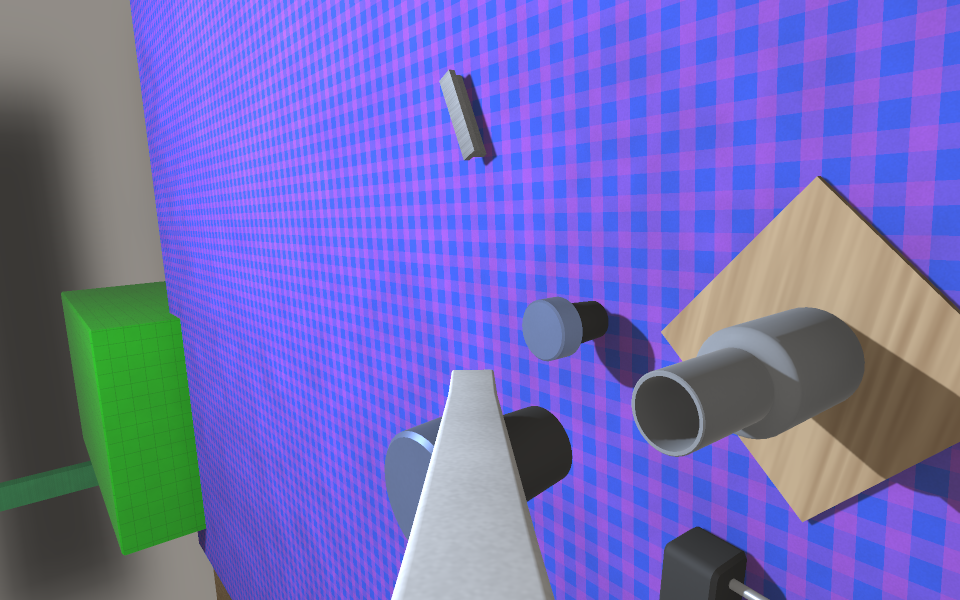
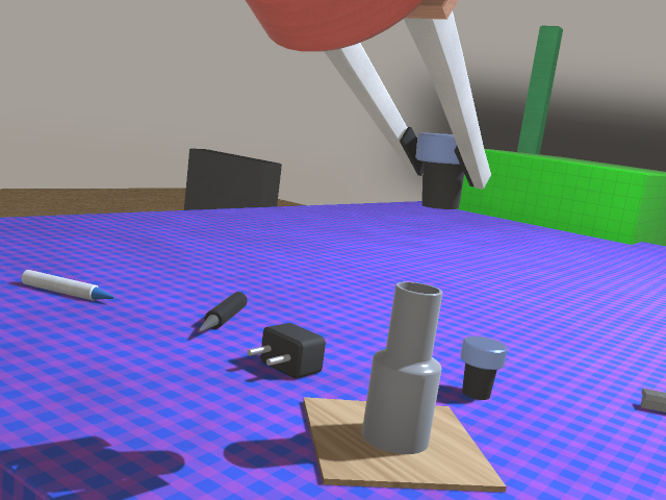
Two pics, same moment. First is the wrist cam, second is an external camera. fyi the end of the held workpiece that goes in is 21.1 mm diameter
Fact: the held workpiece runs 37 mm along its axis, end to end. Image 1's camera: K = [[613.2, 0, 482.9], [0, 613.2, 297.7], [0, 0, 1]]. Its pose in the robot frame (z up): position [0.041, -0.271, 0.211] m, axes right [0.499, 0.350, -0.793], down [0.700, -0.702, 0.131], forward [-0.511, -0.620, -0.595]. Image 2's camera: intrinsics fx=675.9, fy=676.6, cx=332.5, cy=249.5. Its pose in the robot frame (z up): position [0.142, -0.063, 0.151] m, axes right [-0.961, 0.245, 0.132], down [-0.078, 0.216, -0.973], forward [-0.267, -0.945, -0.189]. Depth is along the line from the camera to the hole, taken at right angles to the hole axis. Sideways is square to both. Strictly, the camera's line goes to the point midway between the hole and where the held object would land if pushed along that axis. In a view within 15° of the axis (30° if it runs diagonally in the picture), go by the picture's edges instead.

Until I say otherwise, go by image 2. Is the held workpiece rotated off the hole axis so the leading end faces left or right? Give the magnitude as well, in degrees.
4° right
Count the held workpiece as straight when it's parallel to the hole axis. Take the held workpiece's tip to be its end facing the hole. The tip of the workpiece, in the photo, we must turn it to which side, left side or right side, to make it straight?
left
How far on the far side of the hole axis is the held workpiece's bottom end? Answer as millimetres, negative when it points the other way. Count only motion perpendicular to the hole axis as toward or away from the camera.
1.9
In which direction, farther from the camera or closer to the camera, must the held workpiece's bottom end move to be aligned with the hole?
closer
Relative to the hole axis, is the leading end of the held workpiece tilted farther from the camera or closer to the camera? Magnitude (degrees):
1° farther
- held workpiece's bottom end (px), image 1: (542, 443)
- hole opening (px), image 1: (665, 413)
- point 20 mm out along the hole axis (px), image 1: (618, 432)
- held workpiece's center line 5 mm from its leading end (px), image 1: (528, 450)
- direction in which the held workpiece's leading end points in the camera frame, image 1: [0.76, -0.18, 0.63]
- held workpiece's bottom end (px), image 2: (440, 206)
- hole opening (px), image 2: (419, 288)
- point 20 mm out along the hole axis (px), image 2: (425, 251)
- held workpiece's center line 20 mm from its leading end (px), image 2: (443, 167)
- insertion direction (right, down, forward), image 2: [-0.13, 0.97, 0.19]
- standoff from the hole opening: 44.0 mm
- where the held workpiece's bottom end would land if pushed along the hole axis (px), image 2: (426, 288)
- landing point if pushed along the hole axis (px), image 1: (655, 402)
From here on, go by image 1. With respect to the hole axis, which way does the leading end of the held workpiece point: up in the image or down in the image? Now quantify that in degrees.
4° up
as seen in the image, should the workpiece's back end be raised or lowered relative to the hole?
it should be raised.
